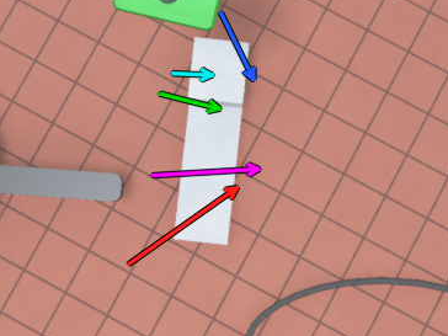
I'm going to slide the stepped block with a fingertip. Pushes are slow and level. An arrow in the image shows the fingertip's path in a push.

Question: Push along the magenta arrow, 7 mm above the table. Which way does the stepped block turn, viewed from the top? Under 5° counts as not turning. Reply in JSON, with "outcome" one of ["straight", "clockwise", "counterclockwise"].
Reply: {"outcome": "counterclockwise"}
